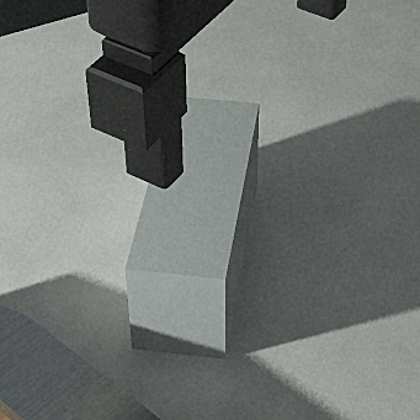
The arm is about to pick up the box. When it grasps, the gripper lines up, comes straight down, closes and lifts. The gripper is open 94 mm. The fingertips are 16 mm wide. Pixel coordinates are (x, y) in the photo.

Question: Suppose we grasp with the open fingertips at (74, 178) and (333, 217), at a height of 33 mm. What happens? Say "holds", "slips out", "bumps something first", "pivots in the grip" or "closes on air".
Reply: holds
